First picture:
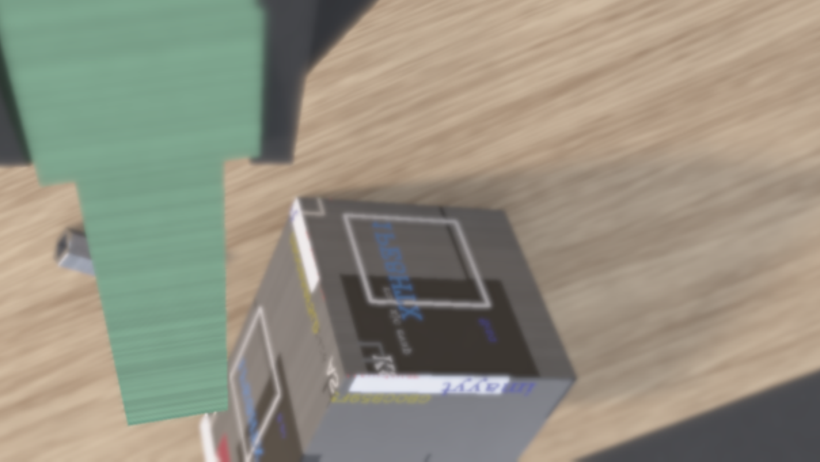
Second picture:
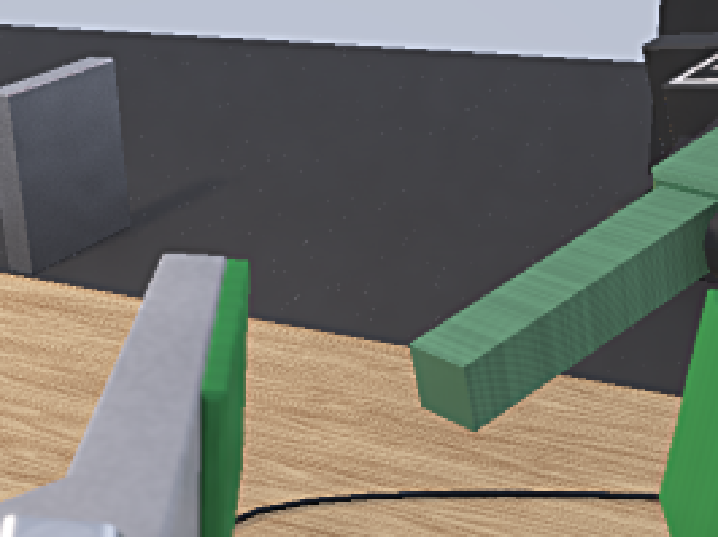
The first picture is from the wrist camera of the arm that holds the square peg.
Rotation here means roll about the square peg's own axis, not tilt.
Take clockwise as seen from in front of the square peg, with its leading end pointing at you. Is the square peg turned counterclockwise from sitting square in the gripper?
No
